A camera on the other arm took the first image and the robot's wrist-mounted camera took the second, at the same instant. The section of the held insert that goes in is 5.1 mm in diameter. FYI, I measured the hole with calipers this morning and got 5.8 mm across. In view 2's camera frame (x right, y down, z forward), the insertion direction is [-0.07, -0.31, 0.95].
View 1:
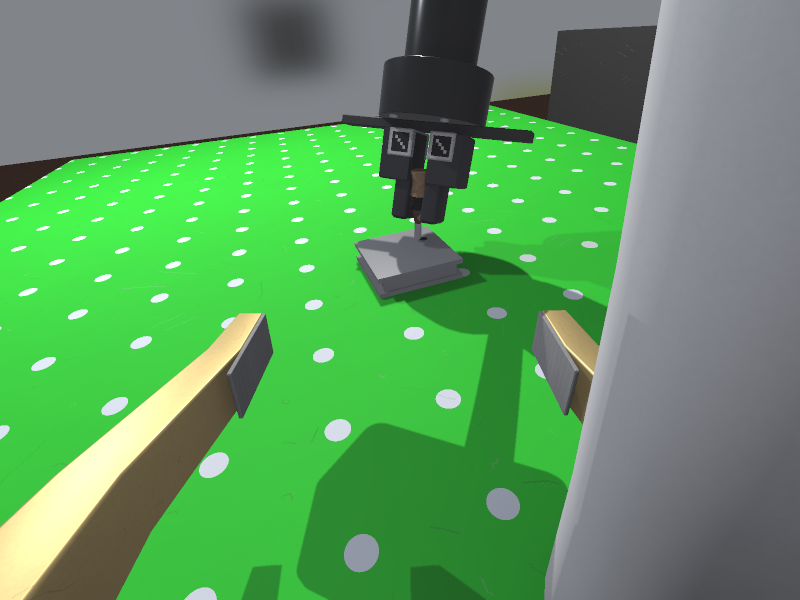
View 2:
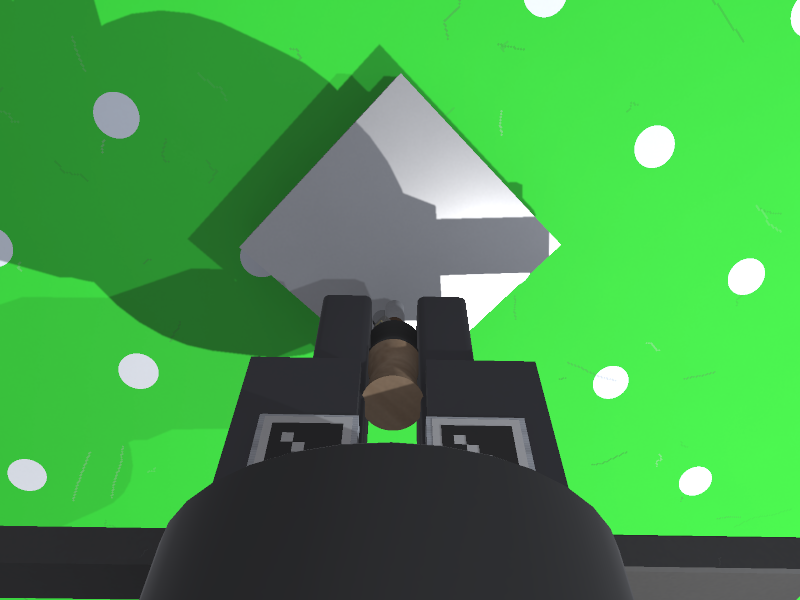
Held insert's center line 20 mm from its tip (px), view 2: (393, 340)

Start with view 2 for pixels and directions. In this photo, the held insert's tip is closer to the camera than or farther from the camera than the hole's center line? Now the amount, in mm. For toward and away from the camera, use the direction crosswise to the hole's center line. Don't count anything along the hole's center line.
3.4 mm closer

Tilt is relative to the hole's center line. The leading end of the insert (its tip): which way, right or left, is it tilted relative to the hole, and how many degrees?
Right, 4°
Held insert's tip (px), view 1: (417, 237)
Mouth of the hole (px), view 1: (423, 238)
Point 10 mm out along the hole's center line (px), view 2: (384, 333)
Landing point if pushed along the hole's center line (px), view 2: (394, 306)
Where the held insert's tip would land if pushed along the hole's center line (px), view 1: (417, 240)
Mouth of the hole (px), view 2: (383, 319)

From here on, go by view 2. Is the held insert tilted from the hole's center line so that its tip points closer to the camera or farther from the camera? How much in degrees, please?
3° closer

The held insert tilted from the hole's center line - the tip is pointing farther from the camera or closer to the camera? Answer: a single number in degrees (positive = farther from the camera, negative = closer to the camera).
-3
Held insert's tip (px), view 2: (394, 308)
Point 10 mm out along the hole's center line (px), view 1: (422, 226)
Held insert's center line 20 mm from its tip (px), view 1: (418, 211)

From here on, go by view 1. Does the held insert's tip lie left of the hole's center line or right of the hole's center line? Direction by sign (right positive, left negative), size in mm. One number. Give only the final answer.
-4.3

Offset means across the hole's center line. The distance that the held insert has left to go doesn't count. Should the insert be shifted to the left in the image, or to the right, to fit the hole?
It should be shifted to the right.
